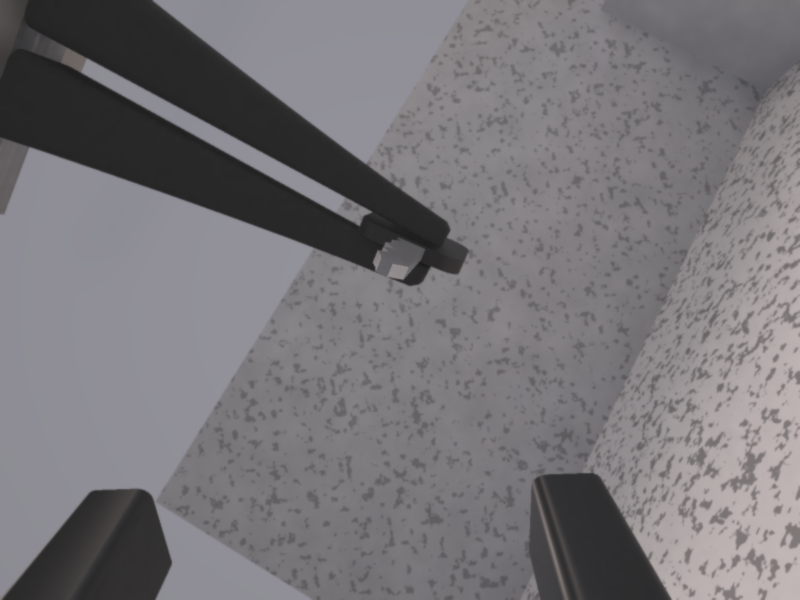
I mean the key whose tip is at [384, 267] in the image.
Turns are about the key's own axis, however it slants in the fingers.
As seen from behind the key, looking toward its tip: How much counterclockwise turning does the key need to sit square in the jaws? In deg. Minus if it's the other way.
5
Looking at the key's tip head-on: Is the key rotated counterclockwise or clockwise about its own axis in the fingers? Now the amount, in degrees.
counterclockwise, 5°
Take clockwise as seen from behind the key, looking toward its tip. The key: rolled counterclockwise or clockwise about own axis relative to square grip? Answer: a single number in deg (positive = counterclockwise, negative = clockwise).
-5
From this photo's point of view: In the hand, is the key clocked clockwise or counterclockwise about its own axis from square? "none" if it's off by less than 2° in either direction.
counterclockwise
